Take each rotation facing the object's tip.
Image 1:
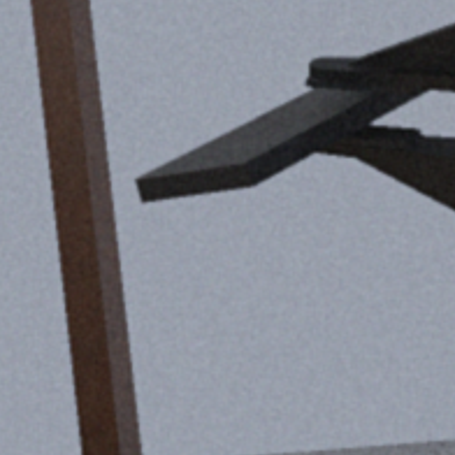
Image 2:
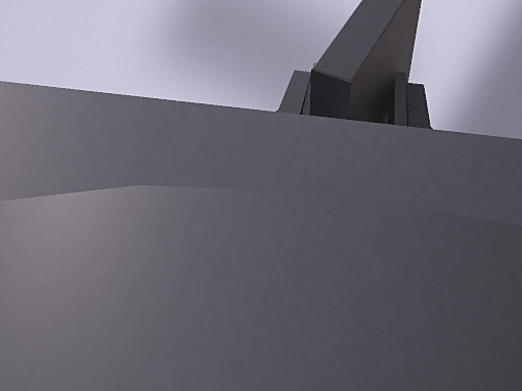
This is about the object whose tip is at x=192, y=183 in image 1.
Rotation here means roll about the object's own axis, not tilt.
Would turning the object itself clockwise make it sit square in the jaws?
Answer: Yes
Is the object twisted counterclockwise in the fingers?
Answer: Yes
